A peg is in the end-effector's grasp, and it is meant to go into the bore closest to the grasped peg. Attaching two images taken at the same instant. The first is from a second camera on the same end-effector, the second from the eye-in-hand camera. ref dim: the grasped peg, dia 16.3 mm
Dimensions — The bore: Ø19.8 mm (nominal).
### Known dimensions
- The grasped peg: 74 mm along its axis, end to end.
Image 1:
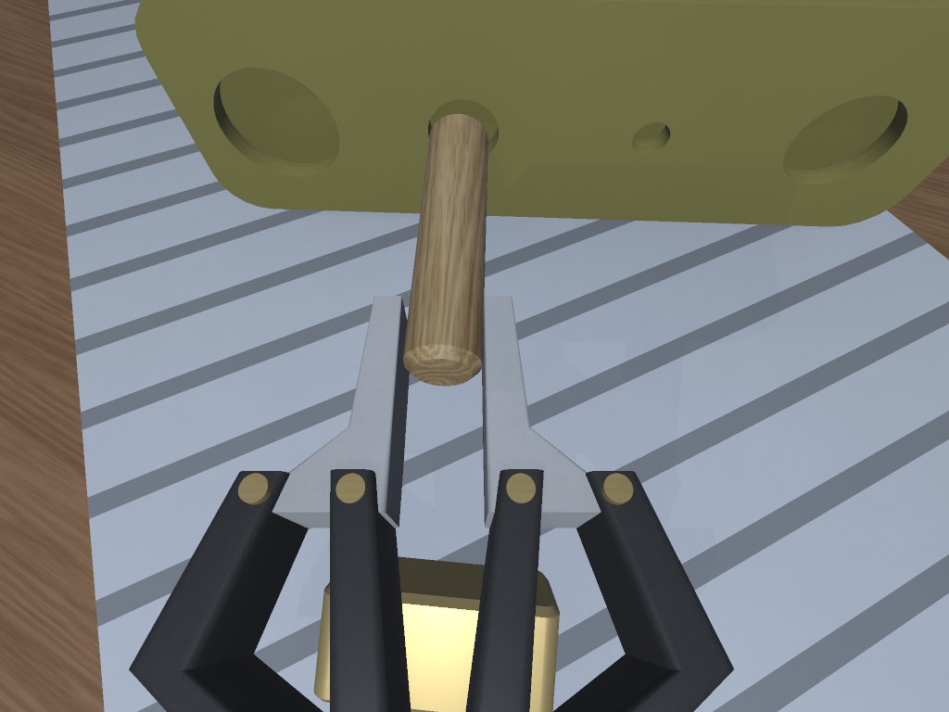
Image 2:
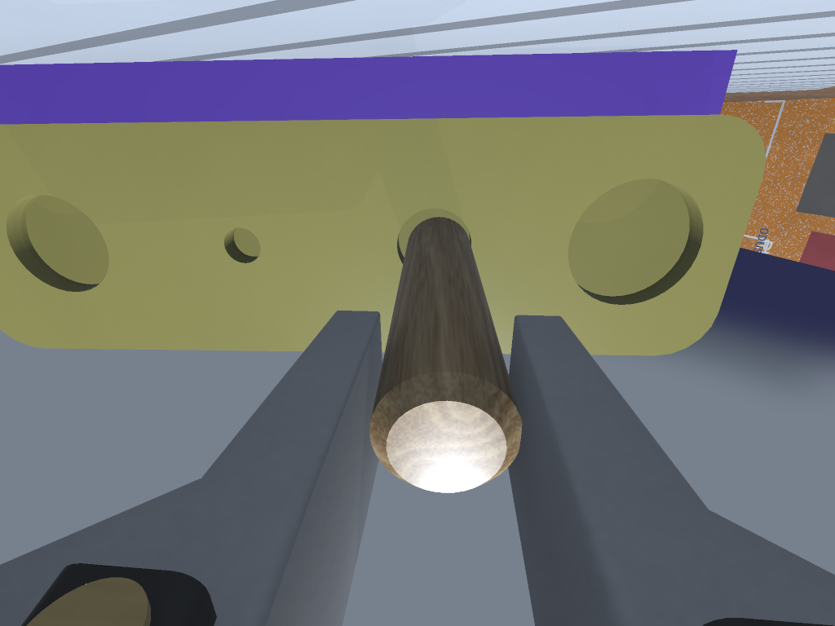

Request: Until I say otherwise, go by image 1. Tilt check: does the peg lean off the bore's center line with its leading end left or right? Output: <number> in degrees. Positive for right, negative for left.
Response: 0
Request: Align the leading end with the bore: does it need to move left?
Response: No
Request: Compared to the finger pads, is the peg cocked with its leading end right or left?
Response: Right
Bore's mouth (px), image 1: (463, 133)
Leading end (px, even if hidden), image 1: (459, 136)
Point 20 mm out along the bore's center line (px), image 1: (459, 183)
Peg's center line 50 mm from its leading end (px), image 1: (448, 279)
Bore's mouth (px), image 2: (434, 245)
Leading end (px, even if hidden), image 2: (438, 246)
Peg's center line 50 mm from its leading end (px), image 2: (441, 337)
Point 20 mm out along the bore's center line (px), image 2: (434, 270)
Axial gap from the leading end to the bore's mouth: 1.1 mm
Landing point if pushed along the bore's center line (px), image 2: (438, 245)
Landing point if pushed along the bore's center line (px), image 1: (459, 133)
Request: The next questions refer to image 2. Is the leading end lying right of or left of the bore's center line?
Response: Right
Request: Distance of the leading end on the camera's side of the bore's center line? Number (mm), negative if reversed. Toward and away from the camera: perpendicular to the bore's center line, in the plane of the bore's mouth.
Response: 0.2
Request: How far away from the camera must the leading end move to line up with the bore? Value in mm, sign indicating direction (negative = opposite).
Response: 0.2
